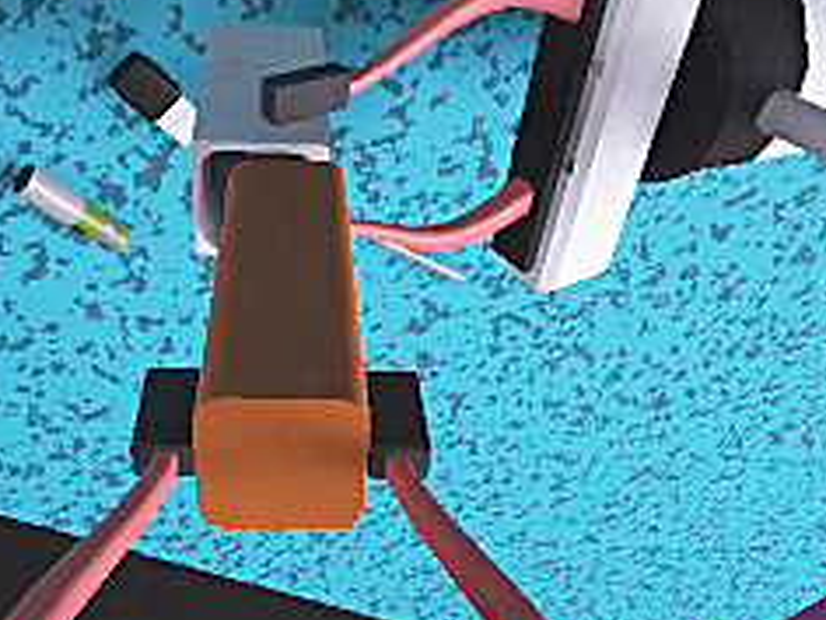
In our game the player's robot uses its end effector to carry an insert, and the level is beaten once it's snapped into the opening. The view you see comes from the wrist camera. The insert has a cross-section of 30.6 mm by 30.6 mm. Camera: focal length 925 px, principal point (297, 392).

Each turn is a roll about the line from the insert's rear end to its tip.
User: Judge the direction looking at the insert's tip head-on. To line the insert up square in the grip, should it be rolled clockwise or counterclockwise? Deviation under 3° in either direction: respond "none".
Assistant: none

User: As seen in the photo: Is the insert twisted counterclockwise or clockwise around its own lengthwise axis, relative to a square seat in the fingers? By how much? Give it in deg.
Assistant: 0.0°

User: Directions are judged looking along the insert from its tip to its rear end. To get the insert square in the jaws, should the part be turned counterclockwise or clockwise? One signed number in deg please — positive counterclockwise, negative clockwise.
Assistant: 0.0

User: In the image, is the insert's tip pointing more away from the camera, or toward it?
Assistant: away
